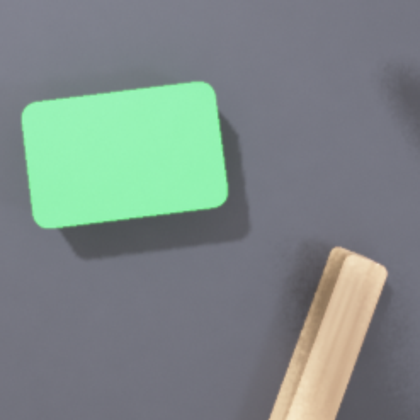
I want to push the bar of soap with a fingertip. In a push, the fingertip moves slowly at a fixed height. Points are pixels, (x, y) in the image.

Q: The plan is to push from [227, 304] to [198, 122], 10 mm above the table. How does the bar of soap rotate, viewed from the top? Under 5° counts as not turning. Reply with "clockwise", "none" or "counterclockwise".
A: counterclockwise
